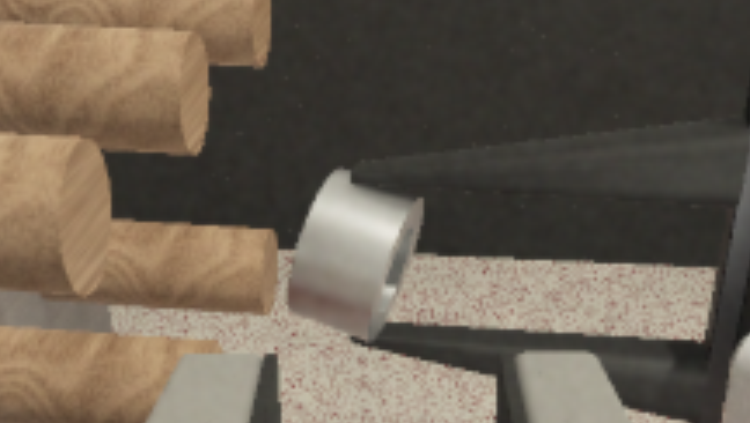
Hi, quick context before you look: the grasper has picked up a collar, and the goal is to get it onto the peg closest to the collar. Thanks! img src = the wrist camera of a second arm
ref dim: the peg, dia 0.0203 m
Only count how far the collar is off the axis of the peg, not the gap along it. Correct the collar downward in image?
Yes

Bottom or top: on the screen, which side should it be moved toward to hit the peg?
bottom

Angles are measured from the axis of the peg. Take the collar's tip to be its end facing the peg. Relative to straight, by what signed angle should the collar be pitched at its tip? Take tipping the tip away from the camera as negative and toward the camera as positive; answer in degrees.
+4.0°

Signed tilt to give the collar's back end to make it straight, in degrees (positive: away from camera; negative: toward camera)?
+4.0°

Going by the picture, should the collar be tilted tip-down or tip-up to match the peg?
tip-down
